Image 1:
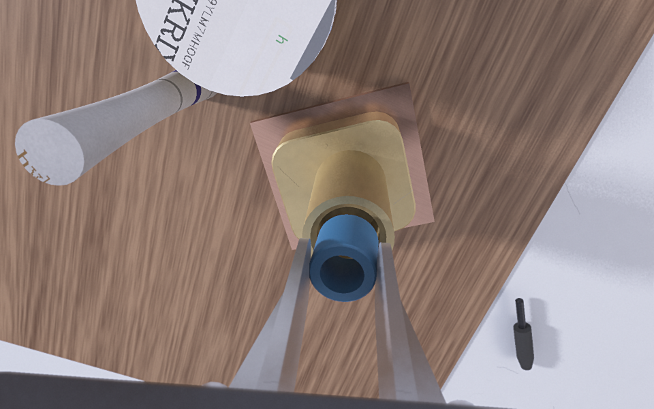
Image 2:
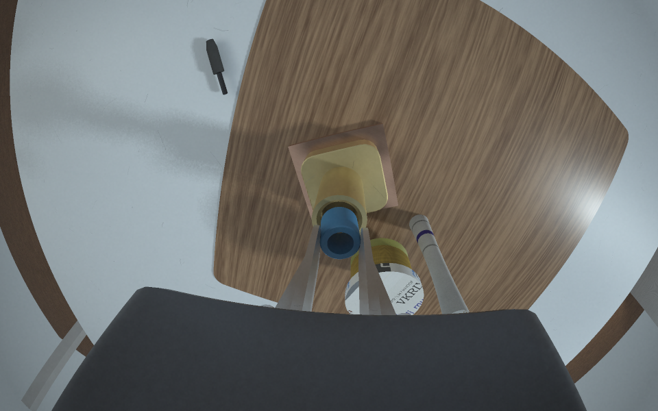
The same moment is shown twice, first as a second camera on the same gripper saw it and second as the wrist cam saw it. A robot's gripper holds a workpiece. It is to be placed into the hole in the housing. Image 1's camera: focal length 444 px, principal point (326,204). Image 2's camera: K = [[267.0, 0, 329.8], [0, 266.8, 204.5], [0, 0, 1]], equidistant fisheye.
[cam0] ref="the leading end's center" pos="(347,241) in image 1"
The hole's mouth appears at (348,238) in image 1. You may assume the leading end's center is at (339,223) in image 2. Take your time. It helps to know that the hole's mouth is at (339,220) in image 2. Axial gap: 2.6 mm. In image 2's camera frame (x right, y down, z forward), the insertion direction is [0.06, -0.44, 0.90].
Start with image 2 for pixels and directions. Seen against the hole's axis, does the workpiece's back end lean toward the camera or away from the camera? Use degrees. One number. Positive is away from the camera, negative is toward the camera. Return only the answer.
0
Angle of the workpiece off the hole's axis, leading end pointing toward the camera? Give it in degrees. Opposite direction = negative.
0
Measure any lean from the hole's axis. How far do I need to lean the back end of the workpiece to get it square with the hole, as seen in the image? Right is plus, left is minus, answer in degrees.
-4°
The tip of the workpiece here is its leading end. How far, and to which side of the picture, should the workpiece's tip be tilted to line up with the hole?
4° to the right
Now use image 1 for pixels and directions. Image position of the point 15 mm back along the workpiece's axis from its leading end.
(343,266)
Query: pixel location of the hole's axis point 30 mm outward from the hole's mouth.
(345,293)
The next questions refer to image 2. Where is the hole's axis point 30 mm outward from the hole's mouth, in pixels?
(337,253)
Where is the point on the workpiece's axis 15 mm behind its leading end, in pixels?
(340,238)
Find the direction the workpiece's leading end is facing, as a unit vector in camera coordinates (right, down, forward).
[0.00, -0.44, 0.90]
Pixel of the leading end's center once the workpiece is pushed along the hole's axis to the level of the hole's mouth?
(339,220)
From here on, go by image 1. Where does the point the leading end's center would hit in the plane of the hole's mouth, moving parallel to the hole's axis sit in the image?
(348,238)
